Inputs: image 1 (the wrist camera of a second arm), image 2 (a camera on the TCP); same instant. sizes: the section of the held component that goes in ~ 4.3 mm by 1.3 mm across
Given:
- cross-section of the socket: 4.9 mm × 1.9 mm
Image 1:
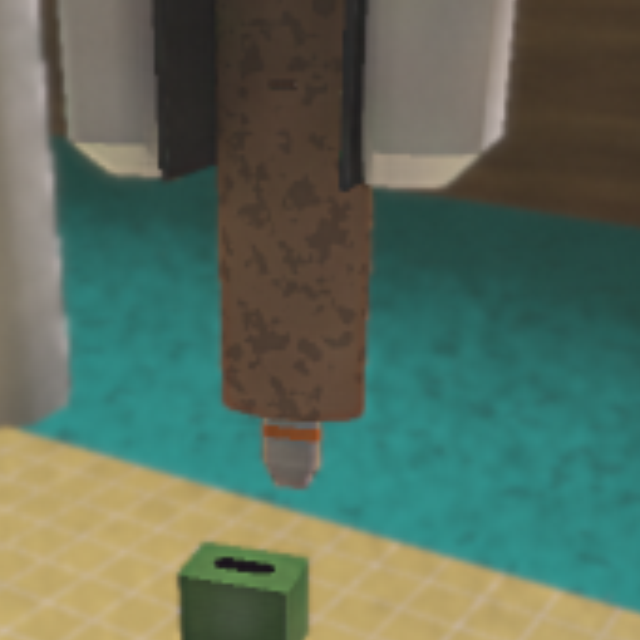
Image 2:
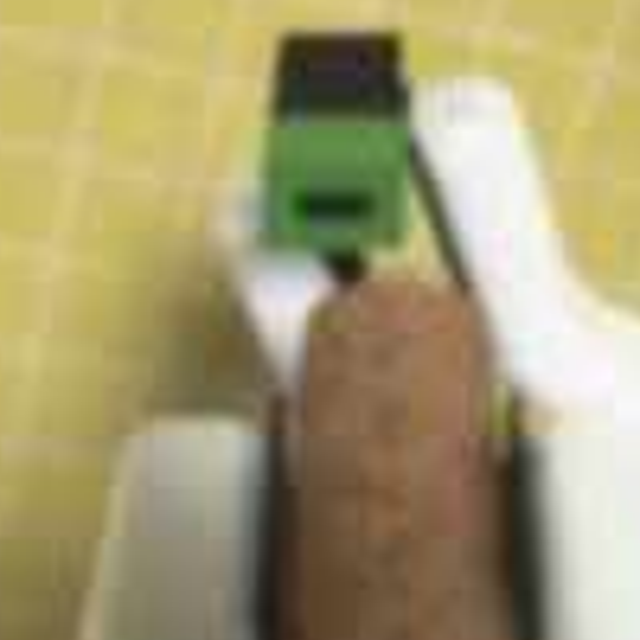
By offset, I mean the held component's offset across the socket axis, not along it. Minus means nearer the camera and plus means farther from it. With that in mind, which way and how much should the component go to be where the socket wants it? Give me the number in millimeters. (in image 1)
+2 mm
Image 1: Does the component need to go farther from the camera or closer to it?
Farther from the camera, by 2 mm.
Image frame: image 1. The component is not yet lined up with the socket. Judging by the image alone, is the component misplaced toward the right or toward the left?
Toward the right
